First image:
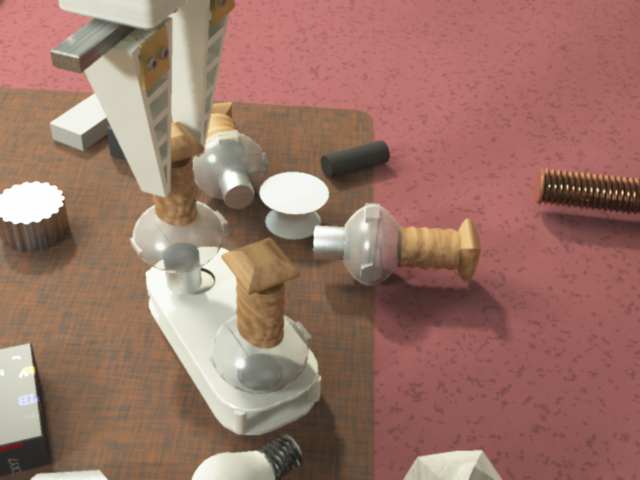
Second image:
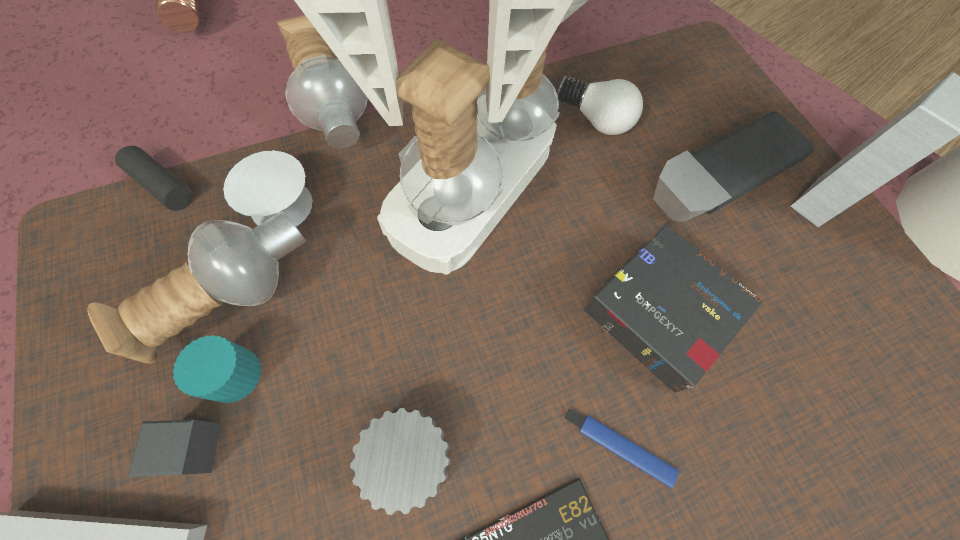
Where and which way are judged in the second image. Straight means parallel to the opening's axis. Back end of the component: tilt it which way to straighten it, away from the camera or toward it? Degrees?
Away from the camera, 3°
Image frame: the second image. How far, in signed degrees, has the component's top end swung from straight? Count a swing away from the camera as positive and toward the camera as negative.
-3°
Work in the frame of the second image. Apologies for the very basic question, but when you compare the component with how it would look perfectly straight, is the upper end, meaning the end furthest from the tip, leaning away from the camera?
No
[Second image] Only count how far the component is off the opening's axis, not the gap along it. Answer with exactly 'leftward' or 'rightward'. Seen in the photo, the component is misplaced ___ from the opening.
rightward
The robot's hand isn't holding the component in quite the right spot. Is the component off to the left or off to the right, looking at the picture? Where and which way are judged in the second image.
It's off to the right.
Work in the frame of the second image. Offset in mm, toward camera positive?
1.6 mm
